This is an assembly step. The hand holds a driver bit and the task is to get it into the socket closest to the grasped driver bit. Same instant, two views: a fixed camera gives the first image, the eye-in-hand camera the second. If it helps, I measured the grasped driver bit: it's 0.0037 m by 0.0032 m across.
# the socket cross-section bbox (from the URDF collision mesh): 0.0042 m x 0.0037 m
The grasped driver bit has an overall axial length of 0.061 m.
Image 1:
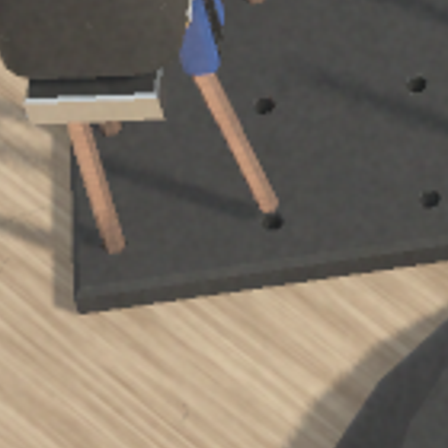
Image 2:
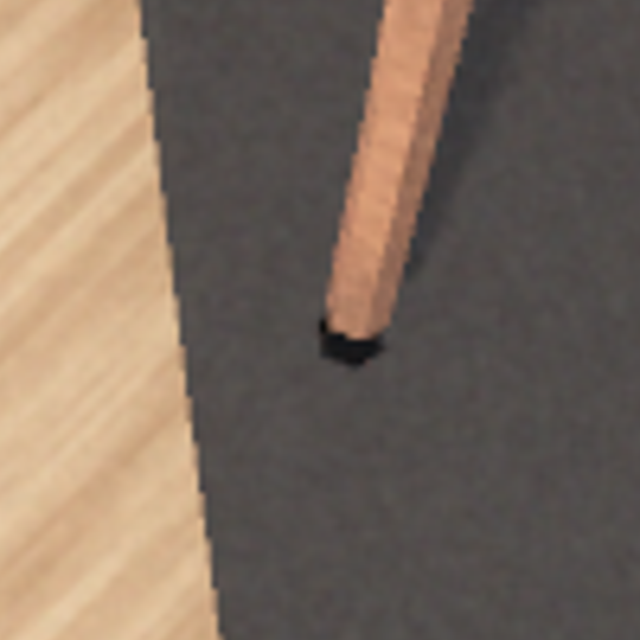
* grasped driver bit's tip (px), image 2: (357,313)
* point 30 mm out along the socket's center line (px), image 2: (381,148)
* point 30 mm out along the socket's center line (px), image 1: (246,116)
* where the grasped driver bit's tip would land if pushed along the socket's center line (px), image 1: (273,221)
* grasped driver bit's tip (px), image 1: (269,206)
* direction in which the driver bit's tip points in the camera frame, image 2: [-0.09, 0.61, 0.79]
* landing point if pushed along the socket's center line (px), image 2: (353,335)
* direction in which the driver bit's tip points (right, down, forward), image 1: [0.21, 0.69, 0.69]
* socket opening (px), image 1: (272,221)
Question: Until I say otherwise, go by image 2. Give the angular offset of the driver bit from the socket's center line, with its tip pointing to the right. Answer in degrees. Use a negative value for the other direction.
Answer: -2
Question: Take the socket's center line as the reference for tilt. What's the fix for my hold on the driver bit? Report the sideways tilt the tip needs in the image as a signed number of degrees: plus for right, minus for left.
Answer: 2°
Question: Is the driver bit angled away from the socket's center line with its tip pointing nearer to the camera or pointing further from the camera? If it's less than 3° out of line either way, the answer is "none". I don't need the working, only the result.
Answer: nearer
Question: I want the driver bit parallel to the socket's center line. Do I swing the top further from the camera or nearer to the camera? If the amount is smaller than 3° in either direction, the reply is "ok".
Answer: nearer
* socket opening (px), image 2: (353,332)
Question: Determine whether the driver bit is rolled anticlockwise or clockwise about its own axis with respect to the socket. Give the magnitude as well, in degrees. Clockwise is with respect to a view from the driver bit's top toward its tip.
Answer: 2° clockwise
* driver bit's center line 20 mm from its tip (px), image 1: (232,132)
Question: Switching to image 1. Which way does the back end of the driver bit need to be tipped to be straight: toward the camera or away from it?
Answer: The back end needs to be tipped toward the camera.
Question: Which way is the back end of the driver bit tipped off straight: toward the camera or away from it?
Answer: The back end is tipped away from the camera.
